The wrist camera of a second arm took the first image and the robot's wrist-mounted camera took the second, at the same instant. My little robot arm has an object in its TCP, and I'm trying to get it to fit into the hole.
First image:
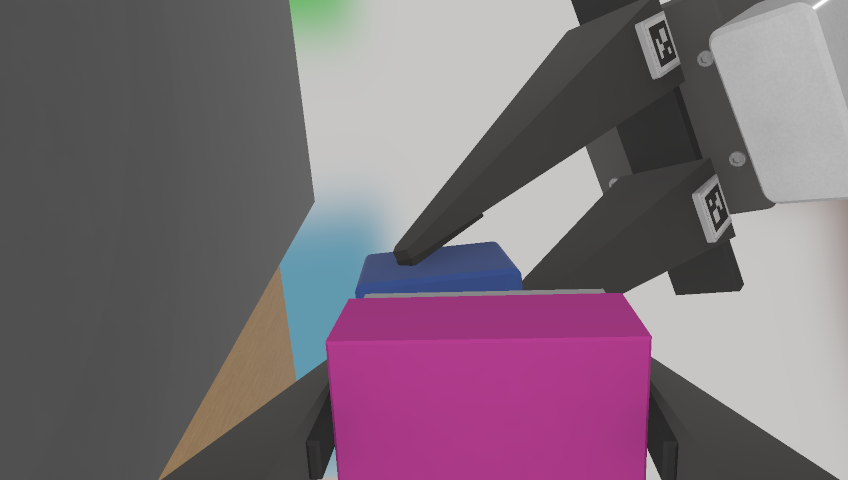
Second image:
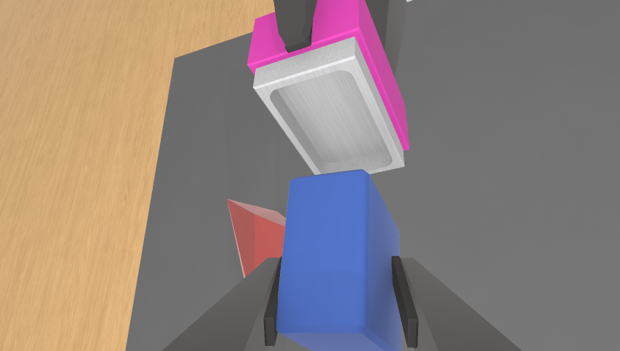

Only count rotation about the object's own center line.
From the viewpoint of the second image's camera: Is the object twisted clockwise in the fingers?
no
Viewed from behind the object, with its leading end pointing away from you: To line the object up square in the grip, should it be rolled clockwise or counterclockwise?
clockwise
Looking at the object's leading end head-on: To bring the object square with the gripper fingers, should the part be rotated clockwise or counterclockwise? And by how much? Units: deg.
counterclockwise, 17.6°
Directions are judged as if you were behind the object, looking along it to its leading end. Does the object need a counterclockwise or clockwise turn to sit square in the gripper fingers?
clockwise
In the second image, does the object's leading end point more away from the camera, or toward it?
away
